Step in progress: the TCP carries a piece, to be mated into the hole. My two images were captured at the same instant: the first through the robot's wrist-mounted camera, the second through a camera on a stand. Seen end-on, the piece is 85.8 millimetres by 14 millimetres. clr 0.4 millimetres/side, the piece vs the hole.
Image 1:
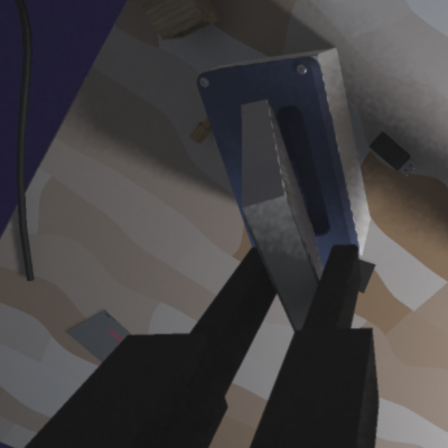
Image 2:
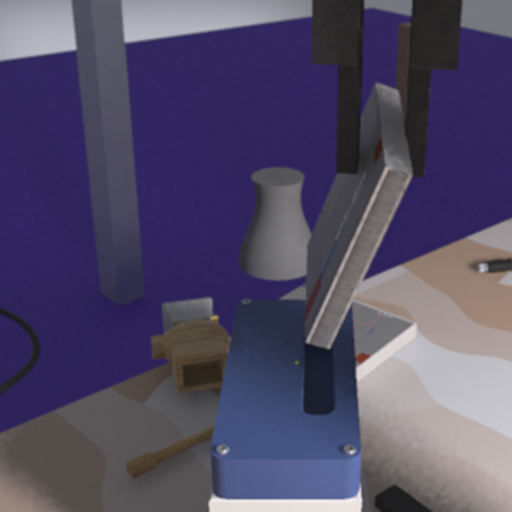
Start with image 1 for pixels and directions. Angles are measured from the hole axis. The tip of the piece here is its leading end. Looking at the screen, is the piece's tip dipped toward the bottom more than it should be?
No
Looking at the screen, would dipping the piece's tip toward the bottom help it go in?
Yes
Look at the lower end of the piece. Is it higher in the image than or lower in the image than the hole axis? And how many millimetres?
higher, 11.2 mm
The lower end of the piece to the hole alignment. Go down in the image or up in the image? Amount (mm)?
down, 11.2 mm
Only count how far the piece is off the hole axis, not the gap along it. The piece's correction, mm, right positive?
2.0 mm
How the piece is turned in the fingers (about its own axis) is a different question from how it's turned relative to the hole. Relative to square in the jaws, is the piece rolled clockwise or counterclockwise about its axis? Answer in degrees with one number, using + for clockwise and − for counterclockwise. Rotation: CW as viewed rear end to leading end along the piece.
-6
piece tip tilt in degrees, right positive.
-20
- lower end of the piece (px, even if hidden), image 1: (281, 178)
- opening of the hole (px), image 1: (304, 174)
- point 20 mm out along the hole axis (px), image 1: (296, 186)
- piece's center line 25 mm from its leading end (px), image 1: (285, 200)
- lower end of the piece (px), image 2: (318, 291)
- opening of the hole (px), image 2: (318, 363)
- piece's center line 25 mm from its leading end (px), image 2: (335, 254)
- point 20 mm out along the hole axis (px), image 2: (319, 330)
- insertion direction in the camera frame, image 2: [-0.03, 0.92, 0.40]
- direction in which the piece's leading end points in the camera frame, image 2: [-0.35, 0.79, 0.50]
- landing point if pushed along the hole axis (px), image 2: (317, 351)
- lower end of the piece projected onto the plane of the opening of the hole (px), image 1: (299, 157)
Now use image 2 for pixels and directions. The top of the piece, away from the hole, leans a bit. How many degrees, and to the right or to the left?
19° to the right
